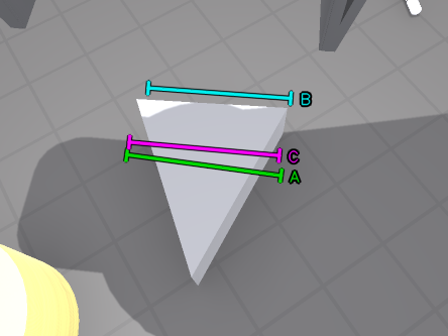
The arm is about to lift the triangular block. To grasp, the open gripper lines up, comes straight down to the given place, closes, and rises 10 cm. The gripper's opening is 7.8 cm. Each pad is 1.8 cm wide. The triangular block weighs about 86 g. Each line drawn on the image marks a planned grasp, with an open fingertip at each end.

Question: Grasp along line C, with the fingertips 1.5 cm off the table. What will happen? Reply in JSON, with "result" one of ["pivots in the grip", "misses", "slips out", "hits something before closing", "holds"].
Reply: {"result": "holds"}
